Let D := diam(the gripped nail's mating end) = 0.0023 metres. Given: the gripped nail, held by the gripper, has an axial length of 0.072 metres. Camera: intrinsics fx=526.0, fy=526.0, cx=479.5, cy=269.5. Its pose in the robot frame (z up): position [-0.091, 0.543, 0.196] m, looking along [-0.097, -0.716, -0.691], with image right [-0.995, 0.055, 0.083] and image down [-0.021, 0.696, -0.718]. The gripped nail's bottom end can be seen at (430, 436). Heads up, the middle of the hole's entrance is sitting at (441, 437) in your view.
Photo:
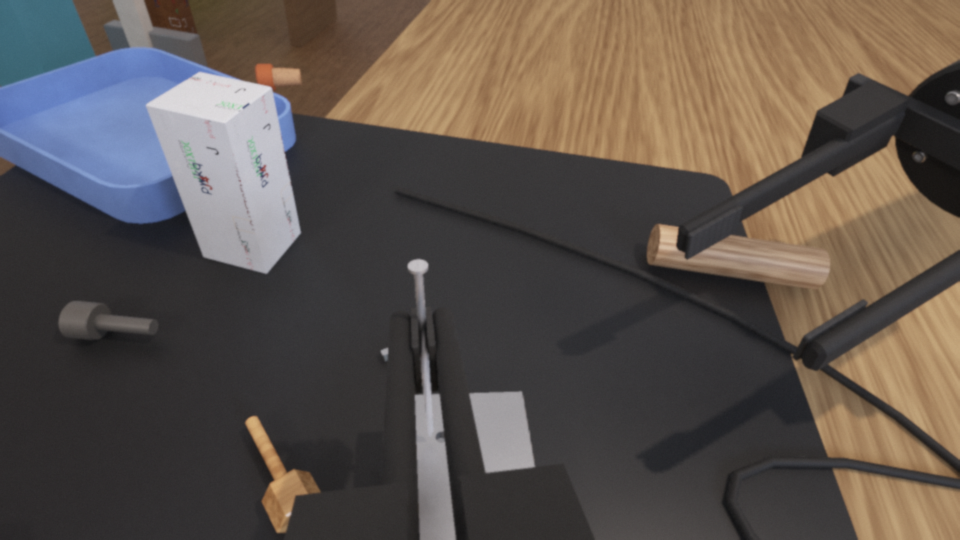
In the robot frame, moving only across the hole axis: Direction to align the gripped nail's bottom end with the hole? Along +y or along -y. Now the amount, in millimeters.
-y, 1.4 mm
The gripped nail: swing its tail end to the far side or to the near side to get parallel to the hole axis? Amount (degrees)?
near side, 7°
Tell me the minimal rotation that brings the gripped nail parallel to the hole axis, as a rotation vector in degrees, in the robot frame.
[-7, -4, 0]
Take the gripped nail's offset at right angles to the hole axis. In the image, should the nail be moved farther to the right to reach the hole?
Yes
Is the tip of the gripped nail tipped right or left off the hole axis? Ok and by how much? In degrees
right, 4°
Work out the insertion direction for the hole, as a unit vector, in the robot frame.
[0.00, 0.00, -1.00]
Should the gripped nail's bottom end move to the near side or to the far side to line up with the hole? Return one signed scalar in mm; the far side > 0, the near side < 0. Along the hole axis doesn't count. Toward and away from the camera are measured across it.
1.5
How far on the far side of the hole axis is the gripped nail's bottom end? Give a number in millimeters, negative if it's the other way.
-1.5
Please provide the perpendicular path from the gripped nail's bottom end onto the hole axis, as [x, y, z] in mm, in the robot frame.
[-3.9, -1.4, 0.0]
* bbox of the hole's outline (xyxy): [435, 431, 447, 442]
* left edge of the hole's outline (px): (435, 436)
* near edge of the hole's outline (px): (441, 442)
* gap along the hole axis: 2.9 mm
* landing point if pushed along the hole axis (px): (430, 440)
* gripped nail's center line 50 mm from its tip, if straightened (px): (433, 344)
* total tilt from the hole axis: 8°
